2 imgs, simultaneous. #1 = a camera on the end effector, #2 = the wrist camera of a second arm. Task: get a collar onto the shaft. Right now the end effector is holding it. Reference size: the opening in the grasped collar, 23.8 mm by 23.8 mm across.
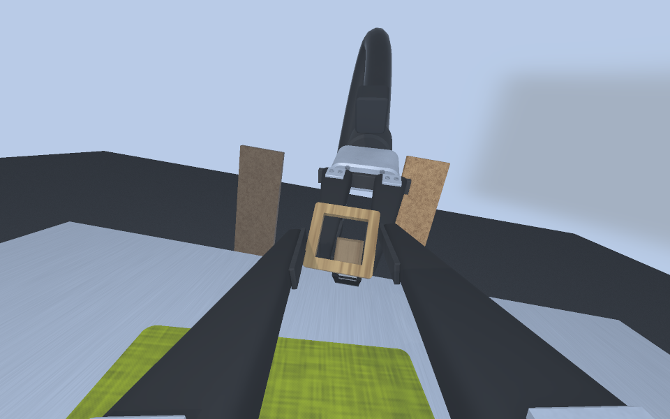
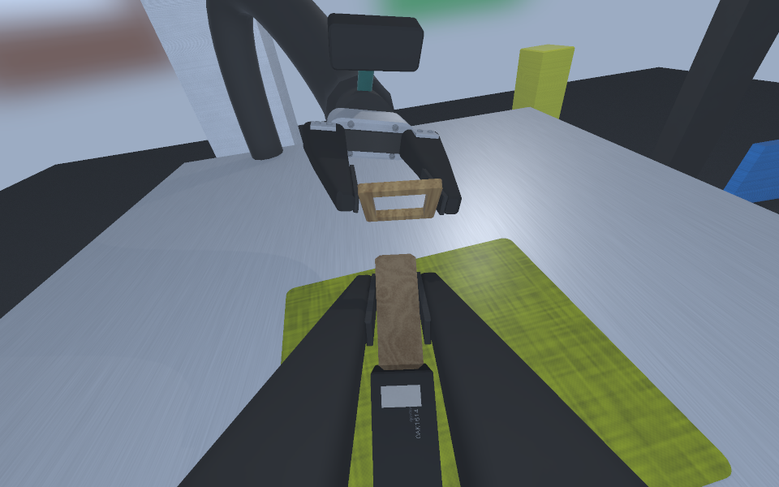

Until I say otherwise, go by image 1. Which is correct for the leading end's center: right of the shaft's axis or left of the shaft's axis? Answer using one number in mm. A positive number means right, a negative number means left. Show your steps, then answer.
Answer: Leading end at [342, 239], shaft at [348, 251]
Gap along the axis ≈ 23.8 mm
Pushed straight on, it lands at [343, 249]
Its miss has a component of 5.5 px left
Scale that way ≈ 1.64 px/mm
Offset = 5.5 / 1.64 = 3.4 mm
So: -3.4
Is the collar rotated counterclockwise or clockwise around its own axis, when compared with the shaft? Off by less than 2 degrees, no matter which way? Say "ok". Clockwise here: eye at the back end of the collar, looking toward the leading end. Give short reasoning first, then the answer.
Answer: Across its leading end, its midline runs from [310, 234] to [375, 245]
Matched to the shaft, that would run from [310, 235] to [375, 244]
So it's rolled about 1° clockwise
So: ok
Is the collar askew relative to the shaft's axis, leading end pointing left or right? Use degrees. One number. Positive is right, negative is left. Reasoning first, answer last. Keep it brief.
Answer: Leading end at [342, 239]
10 mm back along its center line: [341, 234]
If it were straight, that would be at [341, 234]
The difference has a component of 0.0 px right
At about 2.05 px/mm, that's 0.0 / 2.05 = 0.0 mm
Its back end leans asin(0.0 / 10) = 0° that way
So: 0
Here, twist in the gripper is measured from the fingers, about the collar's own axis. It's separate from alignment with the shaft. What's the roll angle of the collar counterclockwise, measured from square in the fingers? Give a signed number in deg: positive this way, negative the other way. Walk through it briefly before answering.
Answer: Across its leading end, its midline runs from [310, 234] to [375, 245]
Square in the fingers, that would run from [309, 241] to [375, 238]
So it's rolled about 13° clockwise
So: -13
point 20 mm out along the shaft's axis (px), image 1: [348, 243]
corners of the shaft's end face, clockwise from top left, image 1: [339, 239], [360, 242], [357, 263], [336, 260]
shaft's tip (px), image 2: [394, 257]
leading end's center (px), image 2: [399, 207]
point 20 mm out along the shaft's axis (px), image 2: [392, 215]
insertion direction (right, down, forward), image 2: [0.04, 0.96, -0.27]
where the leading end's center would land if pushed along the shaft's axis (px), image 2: [403, 257]
